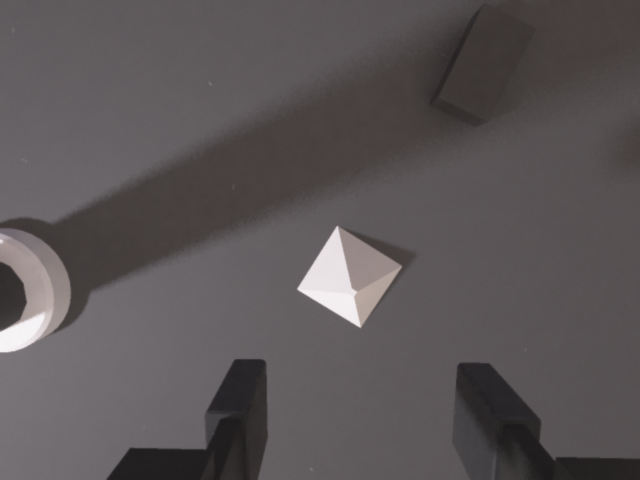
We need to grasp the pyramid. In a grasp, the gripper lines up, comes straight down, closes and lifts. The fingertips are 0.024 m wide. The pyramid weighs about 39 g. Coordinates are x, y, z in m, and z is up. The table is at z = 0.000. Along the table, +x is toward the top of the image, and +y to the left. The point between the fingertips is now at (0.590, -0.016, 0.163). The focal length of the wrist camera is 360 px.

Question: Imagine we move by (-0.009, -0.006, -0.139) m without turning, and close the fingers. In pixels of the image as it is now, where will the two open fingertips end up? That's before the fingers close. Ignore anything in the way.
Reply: (311, 292) and (392, 293)

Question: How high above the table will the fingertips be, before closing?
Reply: 0.024 m

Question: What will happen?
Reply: It slips out of the fingers as they lift.

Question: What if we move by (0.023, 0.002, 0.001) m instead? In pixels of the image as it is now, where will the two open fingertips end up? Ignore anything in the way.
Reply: (259, 329) and (453, 332)

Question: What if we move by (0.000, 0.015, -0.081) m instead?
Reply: (265, 308) and (371, 309)
